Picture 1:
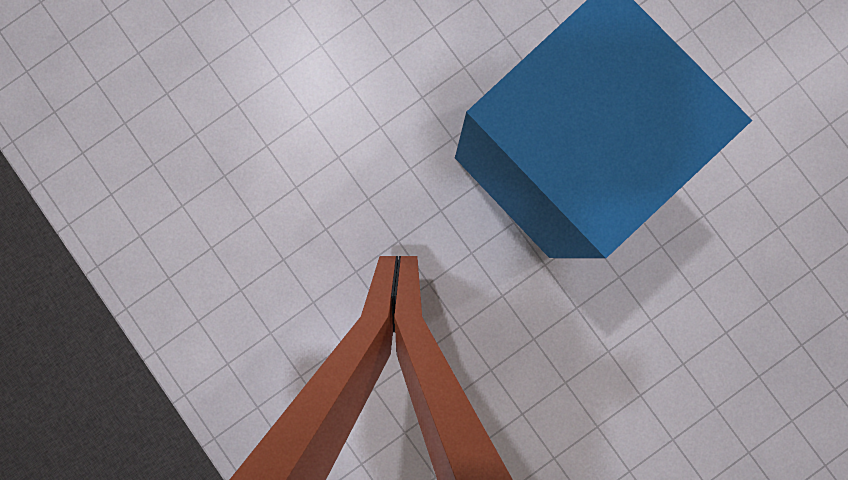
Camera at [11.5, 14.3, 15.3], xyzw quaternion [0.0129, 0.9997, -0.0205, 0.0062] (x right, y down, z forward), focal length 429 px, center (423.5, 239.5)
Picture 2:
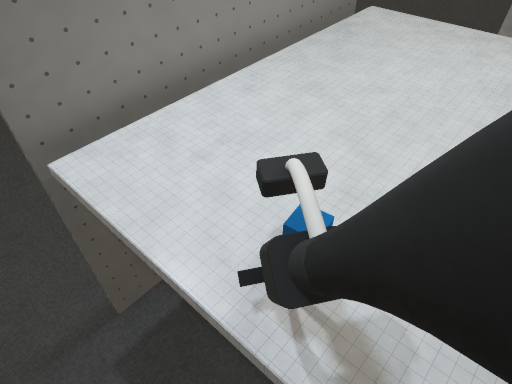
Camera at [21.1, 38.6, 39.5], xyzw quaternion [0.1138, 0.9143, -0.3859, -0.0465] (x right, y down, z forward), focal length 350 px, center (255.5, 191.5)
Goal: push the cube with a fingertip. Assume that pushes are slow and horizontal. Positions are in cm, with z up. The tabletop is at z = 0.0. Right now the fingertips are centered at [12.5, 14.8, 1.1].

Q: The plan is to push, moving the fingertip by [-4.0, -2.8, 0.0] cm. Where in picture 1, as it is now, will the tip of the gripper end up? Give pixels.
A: [518, 185]

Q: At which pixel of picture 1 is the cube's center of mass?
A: [574, 142]

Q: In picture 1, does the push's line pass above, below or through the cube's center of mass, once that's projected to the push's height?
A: Through it

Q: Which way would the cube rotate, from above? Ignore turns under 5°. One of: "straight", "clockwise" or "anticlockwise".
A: straight

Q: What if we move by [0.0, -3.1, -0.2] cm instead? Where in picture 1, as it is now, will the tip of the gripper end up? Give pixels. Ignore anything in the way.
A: [397, 182]
